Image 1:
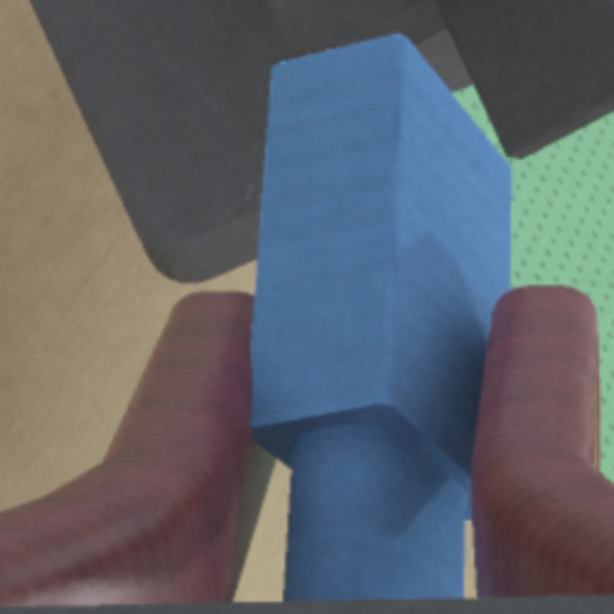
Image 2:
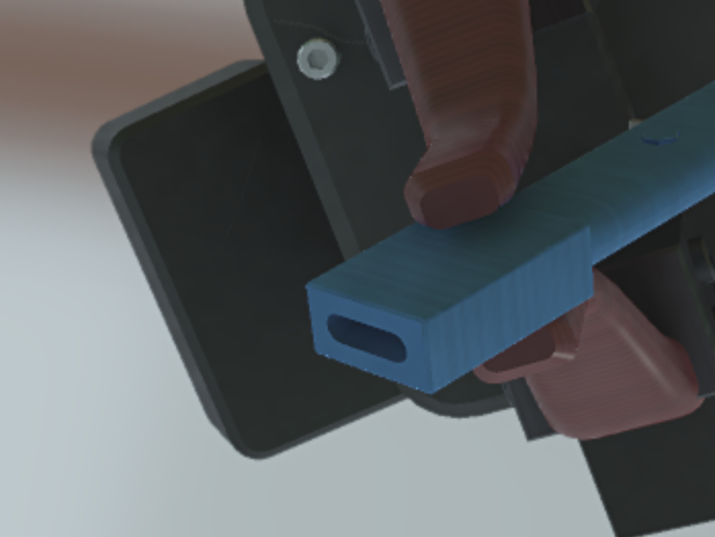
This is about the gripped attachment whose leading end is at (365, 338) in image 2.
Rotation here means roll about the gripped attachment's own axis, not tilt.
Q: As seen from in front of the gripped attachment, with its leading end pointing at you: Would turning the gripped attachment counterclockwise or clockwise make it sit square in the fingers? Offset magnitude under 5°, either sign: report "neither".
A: Counterclockwise
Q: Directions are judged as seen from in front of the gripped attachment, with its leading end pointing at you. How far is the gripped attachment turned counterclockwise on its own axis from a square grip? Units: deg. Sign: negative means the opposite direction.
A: -20
